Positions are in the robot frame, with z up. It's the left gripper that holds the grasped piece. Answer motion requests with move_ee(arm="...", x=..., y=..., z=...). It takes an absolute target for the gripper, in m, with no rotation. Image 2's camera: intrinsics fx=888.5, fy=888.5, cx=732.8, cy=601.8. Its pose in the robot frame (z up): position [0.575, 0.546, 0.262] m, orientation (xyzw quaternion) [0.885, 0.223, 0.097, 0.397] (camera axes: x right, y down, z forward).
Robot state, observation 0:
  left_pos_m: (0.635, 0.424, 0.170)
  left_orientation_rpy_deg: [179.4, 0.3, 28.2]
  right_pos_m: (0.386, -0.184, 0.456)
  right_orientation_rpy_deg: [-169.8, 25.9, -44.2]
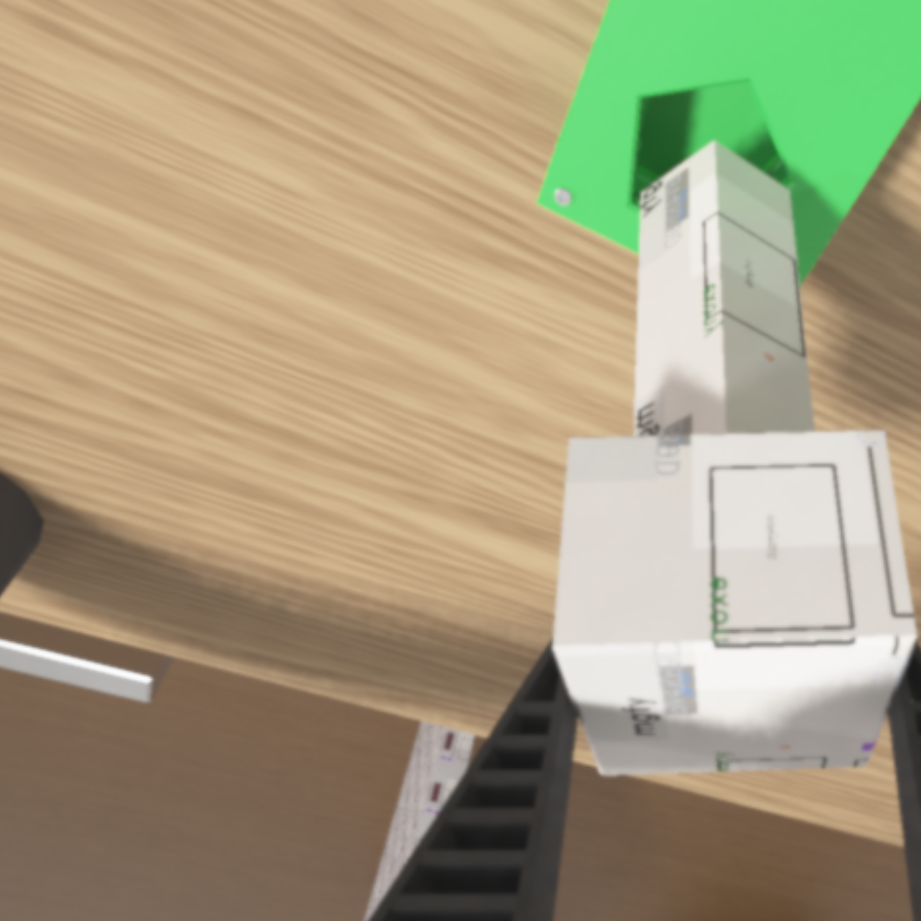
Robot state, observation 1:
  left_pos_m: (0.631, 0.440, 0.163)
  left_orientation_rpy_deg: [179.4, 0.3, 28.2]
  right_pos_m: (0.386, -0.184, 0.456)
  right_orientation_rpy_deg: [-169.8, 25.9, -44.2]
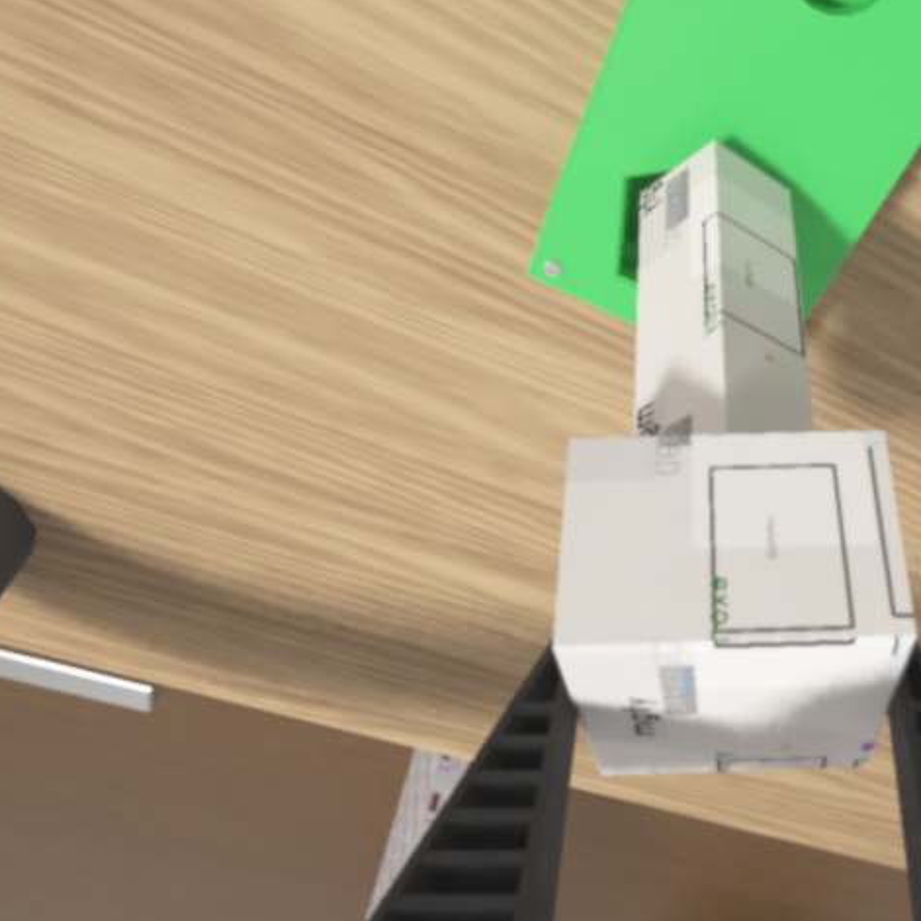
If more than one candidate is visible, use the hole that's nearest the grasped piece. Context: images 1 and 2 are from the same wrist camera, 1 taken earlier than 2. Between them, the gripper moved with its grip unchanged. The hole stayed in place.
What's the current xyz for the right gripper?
(0.386, -0.184, 0.456)
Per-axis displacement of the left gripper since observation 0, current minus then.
(-0.004, 0.016, -0.007)
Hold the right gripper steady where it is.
move_ee(arm="right", x=0.386, y=-0.184, z=0.456)
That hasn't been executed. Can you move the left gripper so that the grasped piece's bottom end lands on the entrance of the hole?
move_ee(arm="left", x=0.630, y=0.428, z=0.157)
